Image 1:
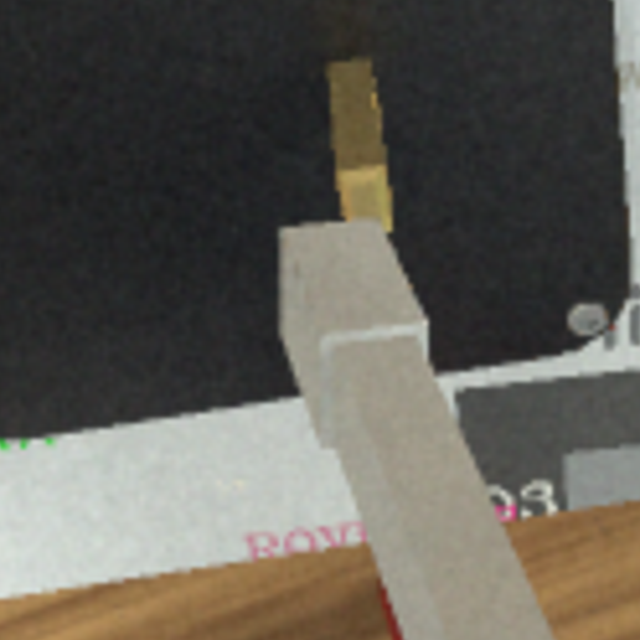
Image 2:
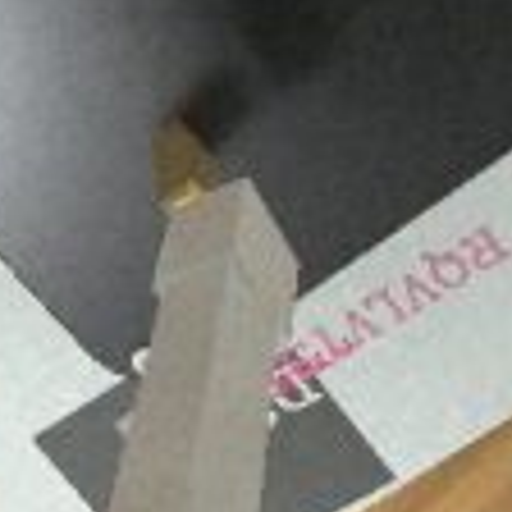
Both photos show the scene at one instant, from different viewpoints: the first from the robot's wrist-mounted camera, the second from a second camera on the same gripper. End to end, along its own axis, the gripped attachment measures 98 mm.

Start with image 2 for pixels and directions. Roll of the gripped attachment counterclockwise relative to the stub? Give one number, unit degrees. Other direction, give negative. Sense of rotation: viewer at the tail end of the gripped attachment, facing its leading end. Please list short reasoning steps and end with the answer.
Across its leading end, its midline runs from (196, 253) to (274, 220)
Matched to the stub, that would run from (200, 259) to (270, 214)
So it's rolled about 10° clockwise
Answer: -10
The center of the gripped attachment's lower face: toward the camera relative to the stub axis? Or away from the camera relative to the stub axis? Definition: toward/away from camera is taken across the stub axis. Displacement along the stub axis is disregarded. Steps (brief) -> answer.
Image 2: leading end at (235, 237), stub at (196, 217)
Image 1: leading end at (329, 277), stub at (365, 207)
Let g be the gap along the axis, d the offset away from image 2's camera, and s the offset to the right in image 2
s ≈ 3.3 mm
In image 2 it looks 2.6 mm out along the axis: 0.37 g + 0.93 d - 0.02 s = 2.6
In image 1 it looks 5.4 mm out along the axis: 0.51 g - 0.79 d - 0.33 s = 5.4
Solving: g = 10.6 mm, d = -1.4 mm
Answer: toward
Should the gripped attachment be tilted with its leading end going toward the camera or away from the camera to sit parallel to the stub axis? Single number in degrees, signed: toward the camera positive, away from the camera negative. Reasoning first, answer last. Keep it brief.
Leading end at (235, 237)
30 mm back along its center line: (205, 403)
If it were straight, that would be at (270, 379)
The difference has a component of 15.2 px away from the camera
At about 11.13 px/mm, that's 15.2 / 11.13 = 1.4 mm
Its tail end leans asin(1.4 / 30) = 3° that way, so its leading end points toward the camera
Answer: -3
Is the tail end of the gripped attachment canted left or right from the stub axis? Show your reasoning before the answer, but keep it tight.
Leading end at (235, 237)
30 mm back along its center line: (205, 403)
If it were straight, that would be at (270, 379)
The difference has a component of 69.4 px left
At about 12.85 px/mm, that's 69.4 / 12.85 = 5.4 mm
Its tail end leans asin(5.4 / 30) = 10° that way, so its leading end points right
Answer: left
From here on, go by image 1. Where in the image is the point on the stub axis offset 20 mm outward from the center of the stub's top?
(378, 338)
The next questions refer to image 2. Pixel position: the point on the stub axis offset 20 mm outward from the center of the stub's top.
(211, 296)
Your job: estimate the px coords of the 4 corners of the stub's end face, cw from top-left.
(171, 207), (189, 193), (220, 228), (202, 241)
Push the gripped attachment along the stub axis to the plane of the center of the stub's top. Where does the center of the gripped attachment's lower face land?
(225, 198)
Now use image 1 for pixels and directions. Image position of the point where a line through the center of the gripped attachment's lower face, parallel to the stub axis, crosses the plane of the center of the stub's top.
(324, 211)
